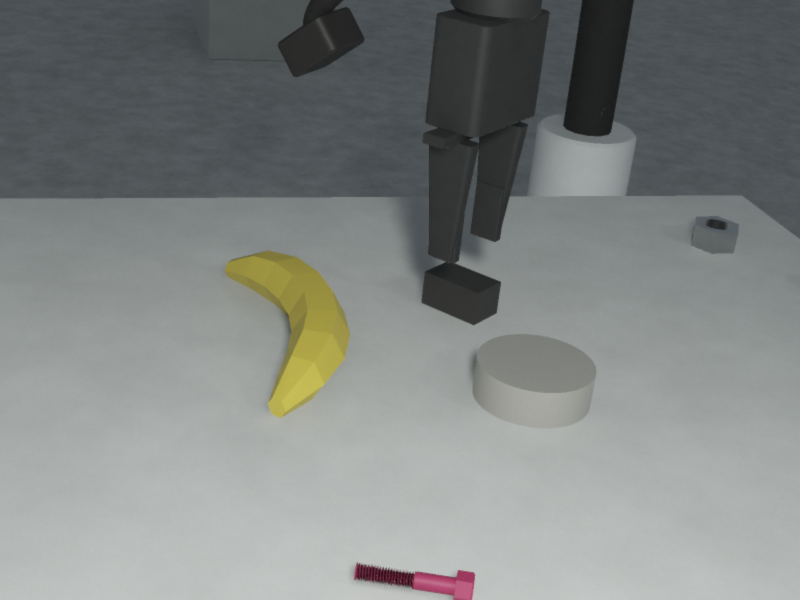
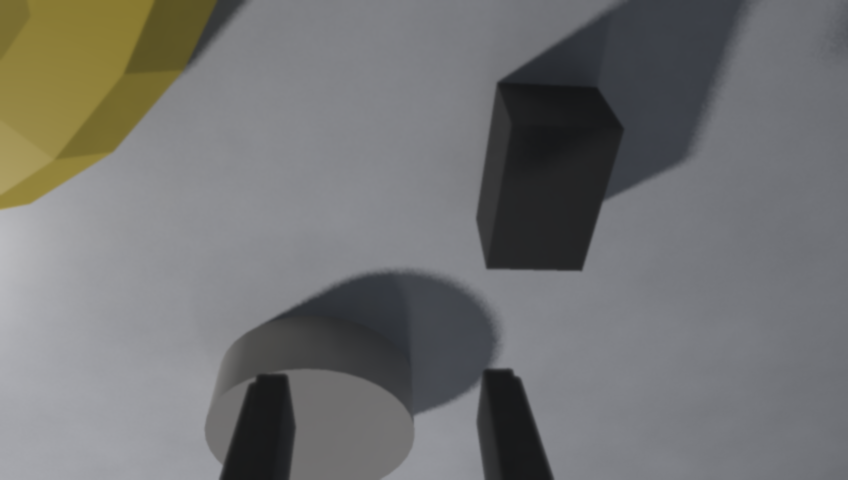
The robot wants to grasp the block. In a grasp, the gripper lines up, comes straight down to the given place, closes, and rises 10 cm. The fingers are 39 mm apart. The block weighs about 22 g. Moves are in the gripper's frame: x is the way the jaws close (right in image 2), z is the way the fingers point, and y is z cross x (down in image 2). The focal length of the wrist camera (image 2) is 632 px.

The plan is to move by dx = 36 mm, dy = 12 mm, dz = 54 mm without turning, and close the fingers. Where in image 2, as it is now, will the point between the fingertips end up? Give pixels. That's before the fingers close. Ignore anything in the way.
[510, 272]

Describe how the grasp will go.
The fingers miss it, and close on air.
